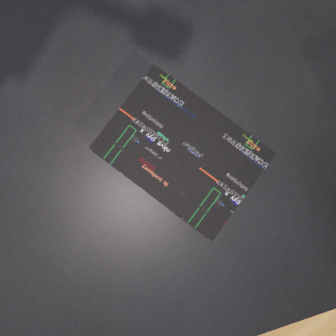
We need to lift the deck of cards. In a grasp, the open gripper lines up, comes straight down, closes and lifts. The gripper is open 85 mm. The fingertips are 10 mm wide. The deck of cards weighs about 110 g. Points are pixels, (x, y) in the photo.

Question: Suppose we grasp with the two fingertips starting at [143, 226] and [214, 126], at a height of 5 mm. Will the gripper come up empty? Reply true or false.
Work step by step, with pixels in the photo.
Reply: Way in: a finger hits the deck of cards at [213, 114].
Answer: true
